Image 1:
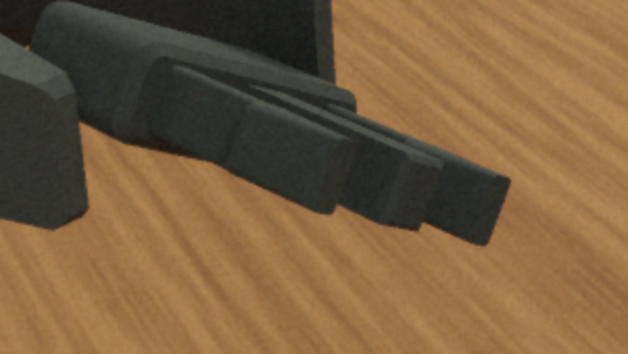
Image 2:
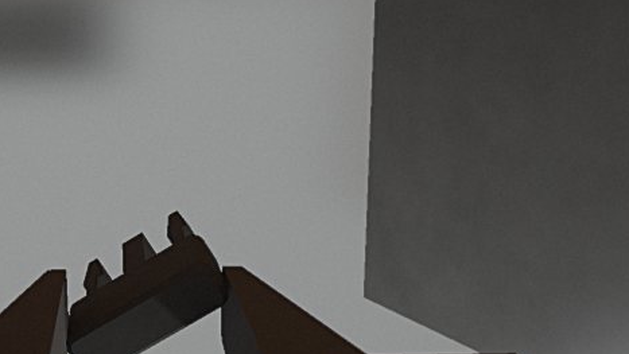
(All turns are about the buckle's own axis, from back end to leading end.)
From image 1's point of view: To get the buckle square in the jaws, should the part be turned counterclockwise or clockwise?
counterclockwise
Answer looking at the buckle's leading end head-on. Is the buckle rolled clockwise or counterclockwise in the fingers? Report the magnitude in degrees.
31 deg clockwise
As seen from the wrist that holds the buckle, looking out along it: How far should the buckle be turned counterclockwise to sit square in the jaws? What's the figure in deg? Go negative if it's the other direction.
-31
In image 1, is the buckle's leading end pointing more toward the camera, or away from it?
toward
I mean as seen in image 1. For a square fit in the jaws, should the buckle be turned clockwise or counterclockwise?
counterclockwise
